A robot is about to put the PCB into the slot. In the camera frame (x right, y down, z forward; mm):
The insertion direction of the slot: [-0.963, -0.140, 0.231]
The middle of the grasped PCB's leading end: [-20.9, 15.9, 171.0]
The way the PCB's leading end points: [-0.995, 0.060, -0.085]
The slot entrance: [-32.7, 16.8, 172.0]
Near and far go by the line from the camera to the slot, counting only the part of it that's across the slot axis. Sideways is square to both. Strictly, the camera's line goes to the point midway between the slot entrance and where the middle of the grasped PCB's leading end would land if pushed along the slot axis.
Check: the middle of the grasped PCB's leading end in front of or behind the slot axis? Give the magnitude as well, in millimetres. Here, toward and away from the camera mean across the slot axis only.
behind, 1.3 mm

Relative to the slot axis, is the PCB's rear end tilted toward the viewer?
no

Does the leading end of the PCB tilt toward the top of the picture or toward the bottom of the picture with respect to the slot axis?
down

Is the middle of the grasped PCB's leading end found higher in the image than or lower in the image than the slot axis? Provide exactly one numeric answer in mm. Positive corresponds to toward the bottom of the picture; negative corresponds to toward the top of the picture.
-2.8
